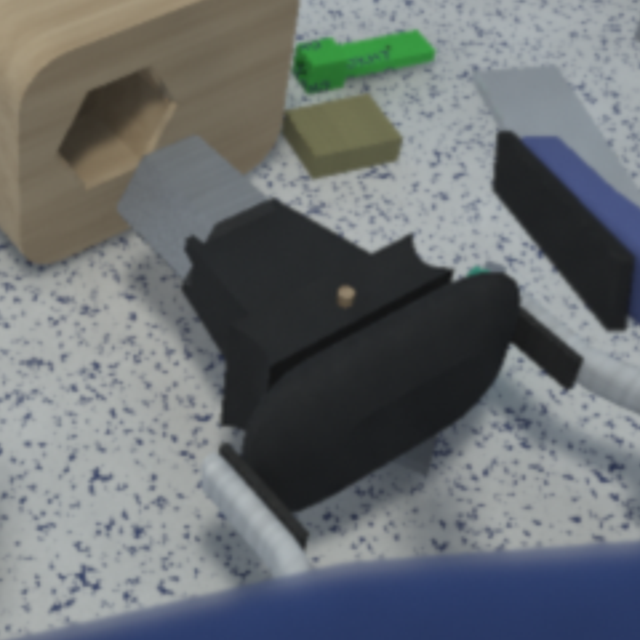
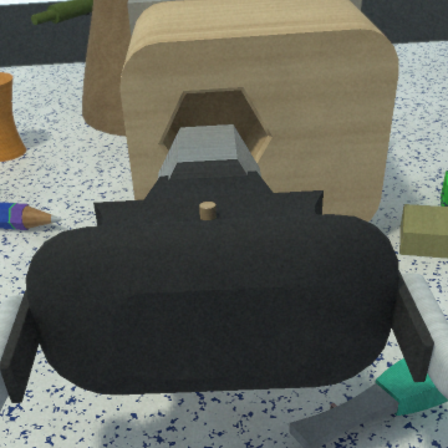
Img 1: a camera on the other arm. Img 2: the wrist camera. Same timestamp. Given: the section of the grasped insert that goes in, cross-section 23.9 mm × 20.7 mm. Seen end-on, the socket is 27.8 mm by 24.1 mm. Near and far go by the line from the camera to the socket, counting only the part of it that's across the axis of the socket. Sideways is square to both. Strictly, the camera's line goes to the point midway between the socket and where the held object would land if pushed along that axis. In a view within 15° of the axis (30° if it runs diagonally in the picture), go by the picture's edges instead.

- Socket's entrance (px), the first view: [117, 129]
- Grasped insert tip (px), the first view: [166, 185]
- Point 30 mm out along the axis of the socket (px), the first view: [209, 217]
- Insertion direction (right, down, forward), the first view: [-0.57, -0.54, 0.62]
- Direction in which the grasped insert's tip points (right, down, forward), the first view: [-0.55, -0.52, 0.65]
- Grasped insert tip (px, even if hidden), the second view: [208, 168]
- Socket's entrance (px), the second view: [215, 140]
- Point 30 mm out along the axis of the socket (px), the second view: [220, 191]
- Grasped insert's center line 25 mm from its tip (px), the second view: [209, 214]
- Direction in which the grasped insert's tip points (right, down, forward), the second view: [0.01, -0.62, 0.79]
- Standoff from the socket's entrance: 19.2 mm
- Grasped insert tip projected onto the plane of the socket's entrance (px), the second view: [206, 137]
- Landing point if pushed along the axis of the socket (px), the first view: [108, 129]

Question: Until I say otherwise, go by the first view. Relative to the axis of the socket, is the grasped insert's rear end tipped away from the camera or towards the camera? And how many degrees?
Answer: 2° towards

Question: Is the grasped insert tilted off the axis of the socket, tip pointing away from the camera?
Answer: Yes

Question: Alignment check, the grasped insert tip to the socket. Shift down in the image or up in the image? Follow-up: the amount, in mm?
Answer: 1.3 mm up

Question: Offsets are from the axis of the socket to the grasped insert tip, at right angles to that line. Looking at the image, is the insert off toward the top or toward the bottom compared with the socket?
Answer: It's off toward the bottom of the image.

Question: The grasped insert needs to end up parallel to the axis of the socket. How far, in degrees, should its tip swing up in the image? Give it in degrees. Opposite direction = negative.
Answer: 0

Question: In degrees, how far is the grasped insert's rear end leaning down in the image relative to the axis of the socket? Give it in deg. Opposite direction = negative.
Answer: 0

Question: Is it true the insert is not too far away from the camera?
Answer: Yes

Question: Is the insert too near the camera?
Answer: Yes

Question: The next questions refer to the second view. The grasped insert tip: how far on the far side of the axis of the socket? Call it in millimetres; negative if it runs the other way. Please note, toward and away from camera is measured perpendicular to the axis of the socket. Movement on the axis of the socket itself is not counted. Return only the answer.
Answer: -0.9

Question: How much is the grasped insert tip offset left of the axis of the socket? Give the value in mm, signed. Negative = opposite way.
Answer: 2.2

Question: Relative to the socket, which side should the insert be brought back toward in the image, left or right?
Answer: Right
